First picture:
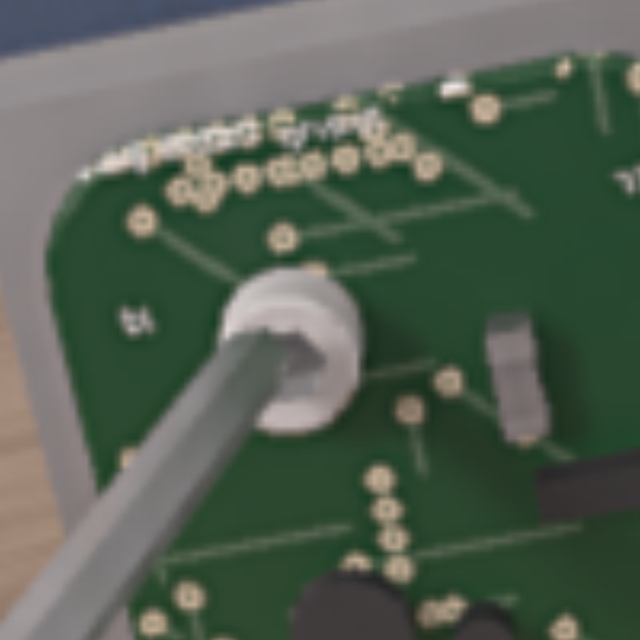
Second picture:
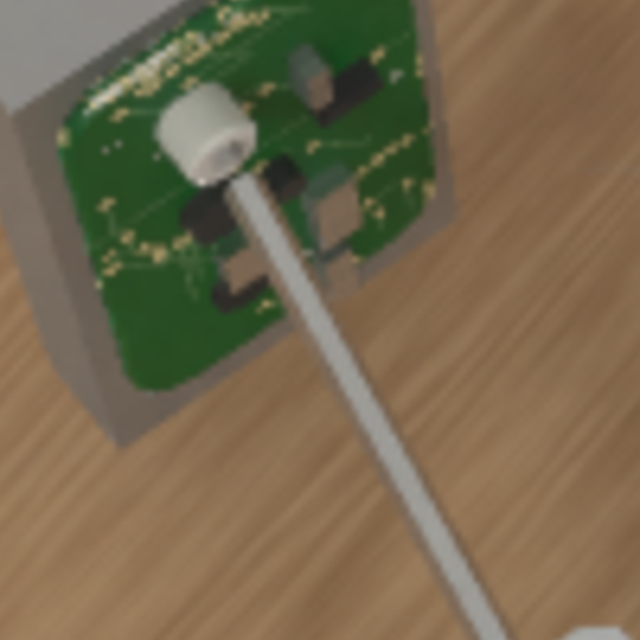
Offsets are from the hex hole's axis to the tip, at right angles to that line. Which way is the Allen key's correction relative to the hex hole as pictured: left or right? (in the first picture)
Right
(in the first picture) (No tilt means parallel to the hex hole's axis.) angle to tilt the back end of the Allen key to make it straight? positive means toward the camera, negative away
+2°
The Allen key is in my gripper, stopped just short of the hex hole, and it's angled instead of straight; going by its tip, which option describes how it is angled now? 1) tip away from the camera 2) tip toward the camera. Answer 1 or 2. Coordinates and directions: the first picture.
2
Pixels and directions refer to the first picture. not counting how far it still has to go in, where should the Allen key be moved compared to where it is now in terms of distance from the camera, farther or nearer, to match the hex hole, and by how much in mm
farther, 1.6 mm
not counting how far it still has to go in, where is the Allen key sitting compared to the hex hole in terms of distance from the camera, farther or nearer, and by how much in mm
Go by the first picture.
nearer, 1.6 mm
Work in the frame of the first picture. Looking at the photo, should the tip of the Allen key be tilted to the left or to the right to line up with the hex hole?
To the left.
